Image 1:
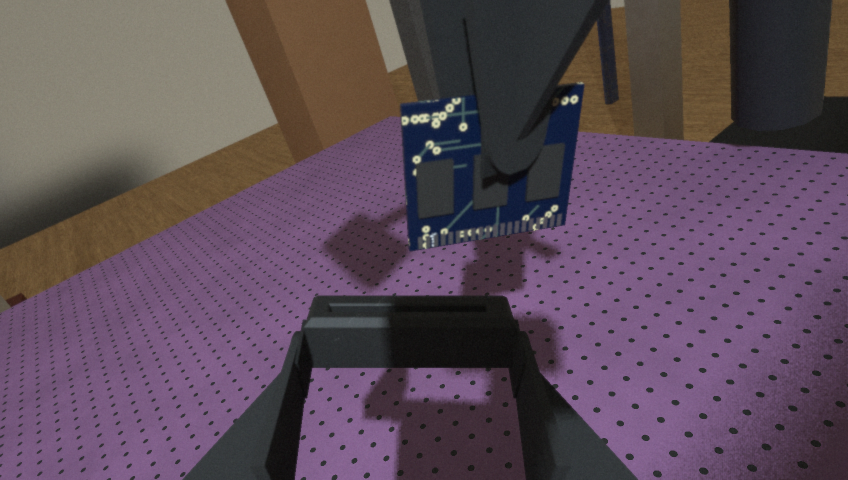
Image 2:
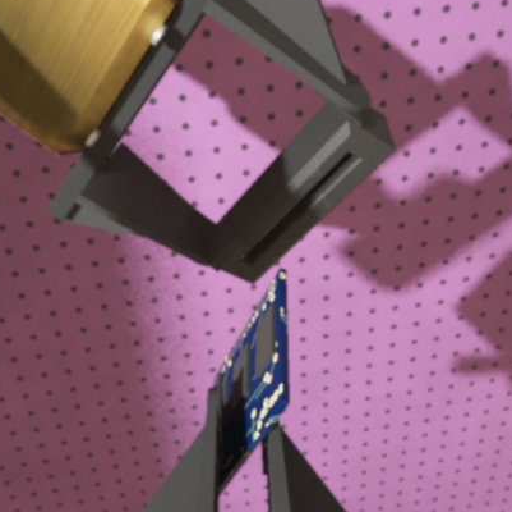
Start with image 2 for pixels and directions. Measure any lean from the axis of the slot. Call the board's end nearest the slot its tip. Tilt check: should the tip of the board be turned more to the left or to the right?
left

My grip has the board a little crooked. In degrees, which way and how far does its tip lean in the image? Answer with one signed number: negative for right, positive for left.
-3°

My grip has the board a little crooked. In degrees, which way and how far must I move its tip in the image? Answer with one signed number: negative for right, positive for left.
3°

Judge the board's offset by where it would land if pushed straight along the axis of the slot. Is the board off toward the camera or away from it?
away

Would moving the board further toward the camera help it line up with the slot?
Yes

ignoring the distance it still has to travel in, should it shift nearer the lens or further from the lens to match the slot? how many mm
nearer the lens, 15.6 mm

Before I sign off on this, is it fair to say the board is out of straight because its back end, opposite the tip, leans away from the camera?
No

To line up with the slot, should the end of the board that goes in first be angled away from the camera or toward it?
toward

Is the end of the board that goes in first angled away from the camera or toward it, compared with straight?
away

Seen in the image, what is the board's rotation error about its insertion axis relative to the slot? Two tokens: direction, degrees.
anticlockwise 13

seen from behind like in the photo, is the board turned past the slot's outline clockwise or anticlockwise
anticlockwise

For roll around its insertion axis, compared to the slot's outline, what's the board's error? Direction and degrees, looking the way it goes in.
Counterclockwise 13°

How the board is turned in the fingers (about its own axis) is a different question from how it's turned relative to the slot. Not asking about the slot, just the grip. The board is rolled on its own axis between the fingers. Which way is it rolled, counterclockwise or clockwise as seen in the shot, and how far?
Clockwise, 23°

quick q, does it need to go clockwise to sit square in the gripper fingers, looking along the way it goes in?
no

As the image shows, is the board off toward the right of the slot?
No

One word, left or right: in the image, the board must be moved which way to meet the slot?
right

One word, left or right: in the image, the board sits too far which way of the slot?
left
